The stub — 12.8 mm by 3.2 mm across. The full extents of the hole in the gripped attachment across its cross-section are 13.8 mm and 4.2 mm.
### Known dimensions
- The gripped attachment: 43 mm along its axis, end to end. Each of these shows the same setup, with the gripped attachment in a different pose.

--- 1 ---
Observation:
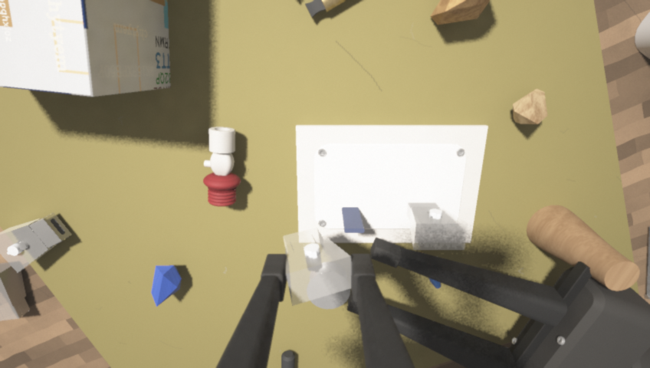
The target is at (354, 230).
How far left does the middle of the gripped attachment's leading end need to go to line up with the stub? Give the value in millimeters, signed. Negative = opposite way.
-32
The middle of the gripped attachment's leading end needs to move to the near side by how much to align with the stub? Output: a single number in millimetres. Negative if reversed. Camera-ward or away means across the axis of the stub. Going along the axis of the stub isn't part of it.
-3
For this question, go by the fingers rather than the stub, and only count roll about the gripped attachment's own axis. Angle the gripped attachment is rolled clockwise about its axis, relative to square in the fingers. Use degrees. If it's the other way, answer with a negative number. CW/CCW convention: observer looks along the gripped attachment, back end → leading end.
-7
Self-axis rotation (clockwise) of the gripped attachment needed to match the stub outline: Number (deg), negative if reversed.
7
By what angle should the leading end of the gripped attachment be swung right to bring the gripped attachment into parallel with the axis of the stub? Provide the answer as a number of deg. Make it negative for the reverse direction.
16

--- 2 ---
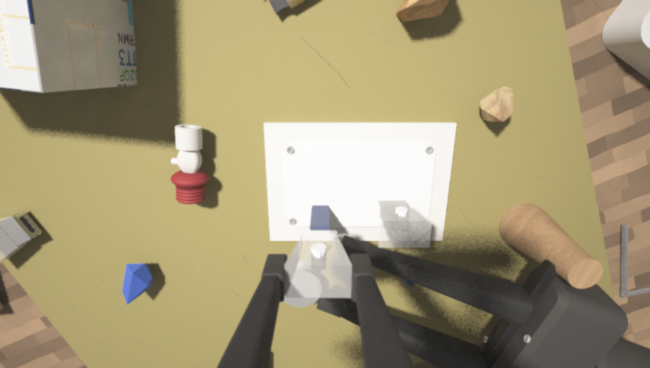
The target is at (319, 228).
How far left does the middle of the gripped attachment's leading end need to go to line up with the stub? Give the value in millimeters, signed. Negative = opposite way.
0
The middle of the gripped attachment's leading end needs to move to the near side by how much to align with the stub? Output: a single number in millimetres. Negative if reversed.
0
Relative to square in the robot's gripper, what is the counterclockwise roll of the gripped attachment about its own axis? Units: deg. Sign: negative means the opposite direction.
0
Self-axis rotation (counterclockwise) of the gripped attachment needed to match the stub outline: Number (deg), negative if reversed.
0
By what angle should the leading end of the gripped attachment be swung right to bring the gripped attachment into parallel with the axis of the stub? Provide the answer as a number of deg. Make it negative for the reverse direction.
0

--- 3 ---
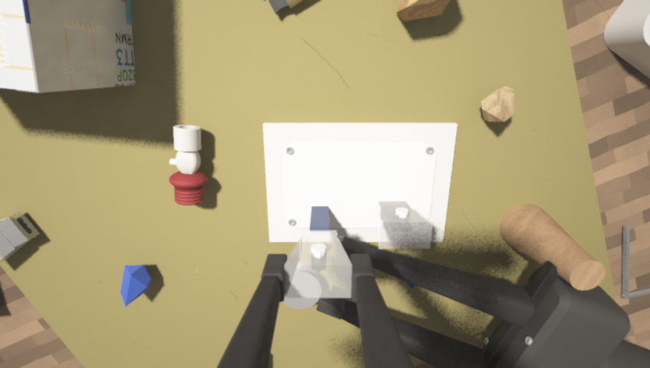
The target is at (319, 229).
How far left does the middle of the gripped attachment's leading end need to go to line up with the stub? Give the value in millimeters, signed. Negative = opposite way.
0
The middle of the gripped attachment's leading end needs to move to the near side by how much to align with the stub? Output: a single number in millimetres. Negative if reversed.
0
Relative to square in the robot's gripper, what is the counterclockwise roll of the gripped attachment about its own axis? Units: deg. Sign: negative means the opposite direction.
0
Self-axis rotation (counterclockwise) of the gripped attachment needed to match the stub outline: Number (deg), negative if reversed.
0
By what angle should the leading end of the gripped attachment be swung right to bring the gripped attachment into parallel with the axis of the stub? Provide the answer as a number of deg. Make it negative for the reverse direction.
0

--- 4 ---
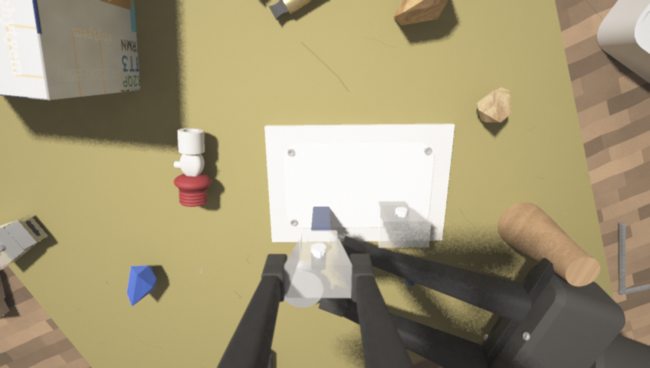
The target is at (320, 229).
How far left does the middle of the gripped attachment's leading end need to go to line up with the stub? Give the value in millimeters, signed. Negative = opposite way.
-1
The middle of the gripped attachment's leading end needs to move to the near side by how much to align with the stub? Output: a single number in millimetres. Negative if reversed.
-2
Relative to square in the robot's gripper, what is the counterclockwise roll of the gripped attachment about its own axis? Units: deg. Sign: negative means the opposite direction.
0
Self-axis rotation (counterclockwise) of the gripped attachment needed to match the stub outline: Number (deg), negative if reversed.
1
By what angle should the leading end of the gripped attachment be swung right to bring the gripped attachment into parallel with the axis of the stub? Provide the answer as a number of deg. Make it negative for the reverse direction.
0

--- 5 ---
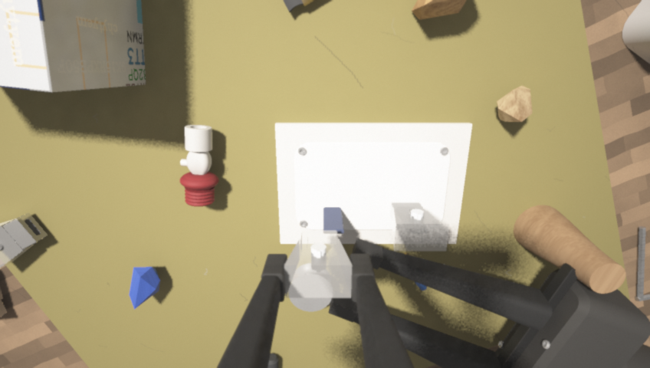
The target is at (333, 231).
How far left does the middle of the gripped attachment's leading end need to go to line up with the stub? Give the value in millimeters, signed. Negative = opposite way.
-8
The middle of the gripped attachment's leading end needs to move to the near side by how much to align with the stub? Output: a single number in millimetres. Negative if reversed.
0
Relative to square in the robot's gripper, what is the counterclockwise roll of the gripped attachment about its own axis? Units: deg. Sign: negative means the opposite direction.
0
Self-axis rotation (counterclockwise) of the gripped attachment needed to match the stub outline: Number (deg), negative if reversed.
0
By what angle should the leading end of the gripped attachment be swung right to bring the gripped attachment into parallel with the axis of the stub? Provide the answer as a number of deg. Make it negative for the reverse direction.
0

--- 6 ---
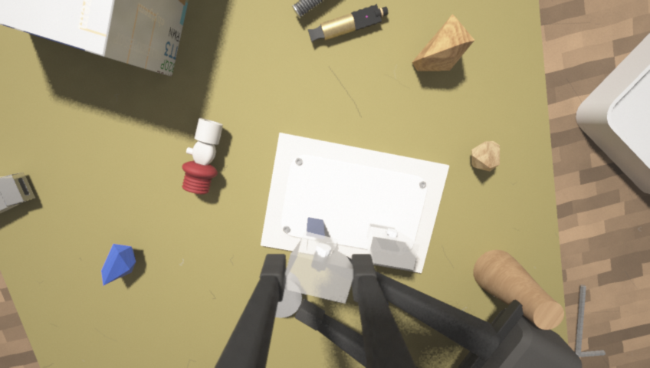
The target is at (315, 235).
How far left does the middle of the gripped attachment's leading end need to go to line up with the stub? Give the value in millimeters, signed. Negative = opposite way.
2
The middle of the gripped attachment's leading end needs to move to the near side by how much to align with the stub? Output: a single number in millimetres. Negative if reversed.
-4
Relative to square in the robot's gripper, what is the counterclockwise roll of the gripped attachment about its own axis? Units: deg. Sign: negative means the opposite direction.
-15
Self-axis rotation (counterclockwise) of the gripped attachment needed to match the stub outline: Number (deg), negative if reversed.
4
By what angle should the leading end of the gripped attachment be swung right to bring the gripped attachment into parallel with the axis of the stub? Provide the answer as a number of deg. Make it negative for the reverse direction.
-1

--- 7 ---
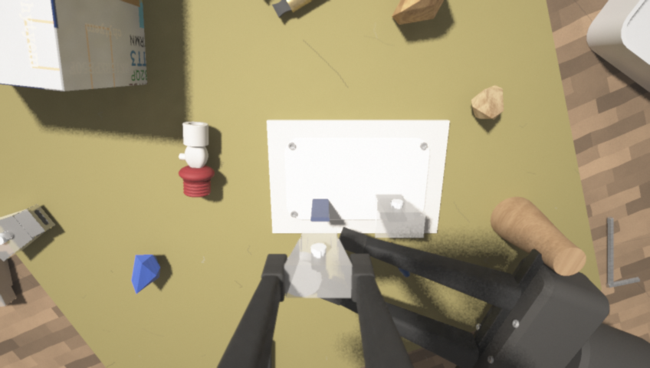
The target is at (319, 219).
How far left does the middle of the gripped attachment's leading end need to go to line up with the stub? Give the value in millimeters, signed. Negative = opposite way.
0
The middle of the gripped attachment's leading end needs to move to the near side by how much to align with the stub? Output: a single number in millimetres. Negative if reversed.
0
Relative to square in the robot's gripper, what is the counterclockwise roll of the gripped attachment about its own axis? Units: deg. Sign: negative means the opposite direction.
0
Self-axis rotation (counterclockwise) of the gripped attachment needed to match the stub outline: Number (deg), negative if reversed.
0
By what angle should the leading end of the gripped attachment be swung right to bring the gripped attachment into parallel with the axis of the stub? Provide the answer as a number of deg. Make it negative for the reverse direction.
0
